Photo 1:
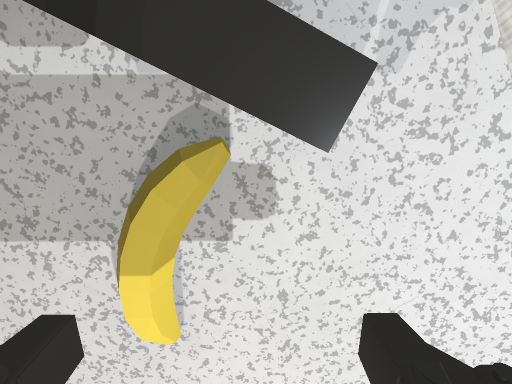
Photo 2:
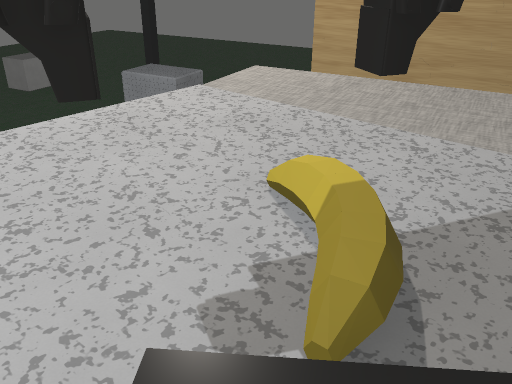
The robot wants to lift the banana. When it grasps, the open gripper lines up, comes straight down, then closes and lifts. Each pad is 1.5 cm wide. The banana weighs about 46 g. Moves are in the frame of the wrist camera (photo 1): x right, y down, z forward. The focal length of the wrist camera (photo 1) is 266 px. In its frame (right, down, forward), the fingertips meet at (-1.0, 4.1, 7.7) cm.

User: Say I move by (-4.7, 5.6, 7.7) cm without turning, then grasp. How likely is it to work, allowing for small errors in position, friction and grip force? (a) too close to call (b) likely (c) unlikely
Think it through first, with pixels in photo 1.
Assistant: Open fingertips: (87, 360) and (227, 359)
Their height above the table: 0.9 cm
Way in: clear.
Between the pads: nothing. They close 0.5 cm to the side of it.
Answer: c

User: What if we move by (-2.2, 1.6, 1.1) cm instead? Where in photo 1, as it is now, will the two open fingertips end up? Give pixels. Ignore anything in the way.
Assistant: (35, 364) and (281, 363)

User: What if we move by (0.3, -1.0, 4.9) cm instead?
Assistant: (155, 257) and (327, 256)
